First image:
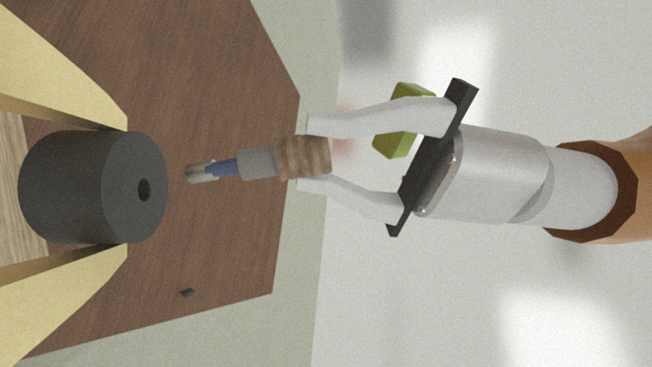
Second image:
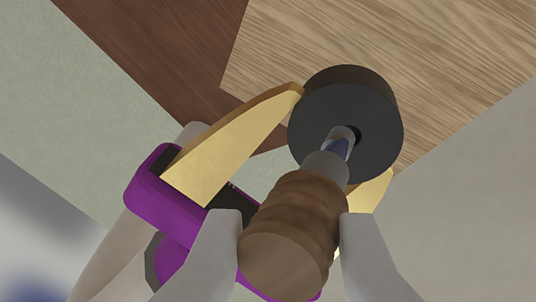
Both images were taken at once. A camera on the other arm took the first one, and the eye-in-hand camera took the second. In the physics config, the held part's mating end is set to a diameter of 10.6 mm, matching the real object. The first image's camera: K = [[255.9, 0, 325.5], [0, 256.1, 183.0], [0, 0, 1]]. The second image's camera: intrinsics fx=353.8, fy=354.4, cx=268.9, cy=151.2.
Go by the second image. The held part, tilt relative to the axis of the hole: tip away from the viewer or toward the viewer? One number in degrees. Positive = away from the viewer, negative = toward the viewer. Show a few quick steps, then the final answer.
Tip at (341, 137)
50 mm back along its center line: (304, 212)
If it were straight, that would be at (337, 221)
The difference has a component of 4.5 px toward the viewer
At about 2.8 px/mm, that's 4.5 / 2.8 = 1.6 mm
Its rear end leans asin(1.6 / 50) = 2° that way, so its tip points away from the viewer
=> 2
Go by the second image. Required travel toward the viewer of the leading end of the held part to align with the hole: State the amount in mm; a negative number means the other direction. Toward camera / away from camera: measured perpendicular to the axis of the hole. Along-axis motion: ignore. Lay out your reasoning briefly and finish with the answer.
The second image: tip at (341, 137), hole at (348, 136)
The first image: tip at (190, 173), hole at (145, 189)
Let g be the gap along the axis, d the offset away from the second image's camera, and s the offset to the right in the second image
s ≈ -2.8 mm
In the second image it looks 0.3 mm out along the axis: 0.46 g + 0.89 d + 0.02 s = 0.3
In the first image it looks 18.8 mm out along the axis: 0.88 g - 0.35 d + 0.31 s = 18.8
Solving: g = 18.7 mm, d = -9.3 mm
=> -9.3
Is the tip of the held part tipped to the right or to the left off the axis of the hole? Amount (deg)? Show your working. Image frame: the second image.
Tip at (341, 137)
50 mm back along its center line: (304, 212)
If it were straight, that would be at (337, 221)
The difference has a component of 32.8 px to the left
At about 3.63 px/mm, that's 32.8 / 3.63 = 9.0 mm
Its rear end leans asin(9.0 / 50) = 10° that way, so its tip points to the right
=> 10 degrees right
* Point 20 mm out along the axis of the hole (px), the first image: (188, 189)
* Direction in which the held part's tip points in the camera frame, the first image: [-0.99, 0.16, -0.03]
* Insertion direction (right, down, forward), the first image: [-0.99, 0.00, -0.13]
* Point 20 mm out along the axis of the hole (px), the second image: (348, 159)
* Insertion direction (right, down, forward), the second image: [0.20, -0.50, 0.85]
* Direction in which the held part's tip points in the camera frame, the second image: [0.37, -0.45, 0.81]
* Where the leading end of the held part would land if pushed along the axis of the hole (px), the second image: (343, 118)
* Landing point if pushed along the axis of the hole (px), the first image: (150, 173)
